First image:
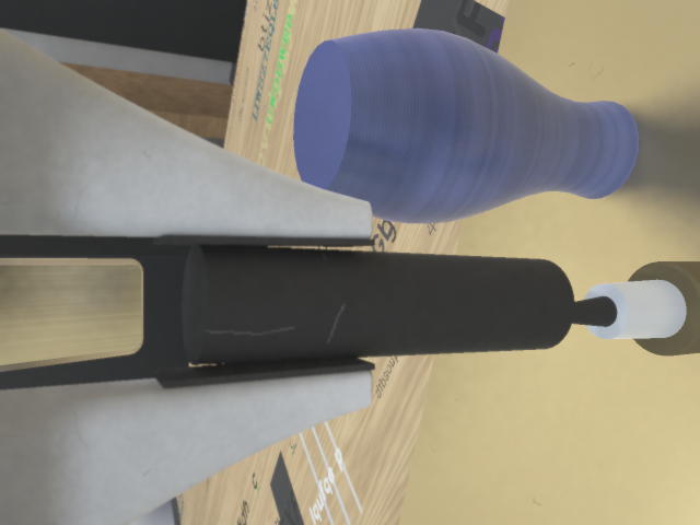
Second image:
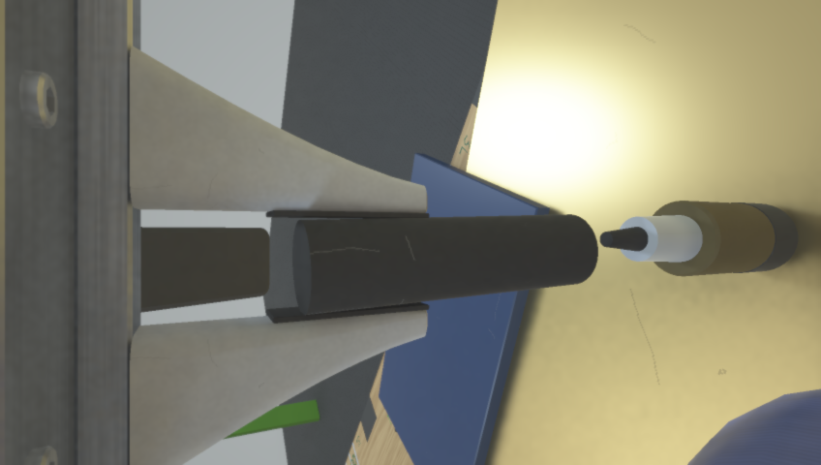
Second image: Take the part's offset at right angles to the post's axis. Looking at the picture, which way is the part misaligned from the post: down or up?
Down
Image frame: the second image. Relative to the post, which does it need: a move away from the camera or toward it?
toward
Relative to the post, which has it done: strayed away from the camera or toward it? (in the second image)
away
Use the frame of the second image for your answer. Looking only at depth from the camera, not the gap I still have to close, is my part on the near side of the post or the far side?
It's on the far side.
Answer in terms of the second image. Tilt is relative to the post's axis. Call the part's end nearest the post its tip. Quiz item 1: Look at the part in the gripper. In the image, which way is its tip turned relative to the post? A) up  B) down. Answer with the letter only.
A
